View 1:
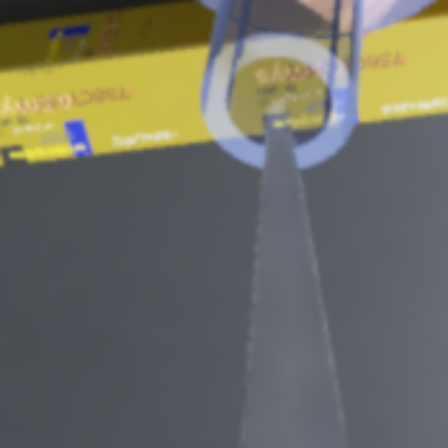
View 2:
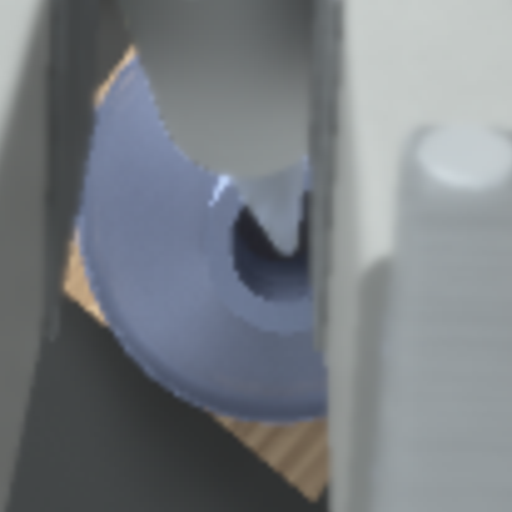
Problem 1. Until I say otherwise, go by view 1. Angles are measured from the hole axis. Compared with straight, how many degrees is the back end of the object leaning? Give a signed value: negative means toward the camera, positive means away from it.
+19°
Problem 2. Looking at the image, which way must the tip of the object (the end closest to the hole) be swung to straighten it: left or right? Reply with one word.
right
